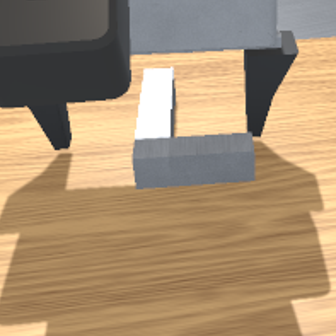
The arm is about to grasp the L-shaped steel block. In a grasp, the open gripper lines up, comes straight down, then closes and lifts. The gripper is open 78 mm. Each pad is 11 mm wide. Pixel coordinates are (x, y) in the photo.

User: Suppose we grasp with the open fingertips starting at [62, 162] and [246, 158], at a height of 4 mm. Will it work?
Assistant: No
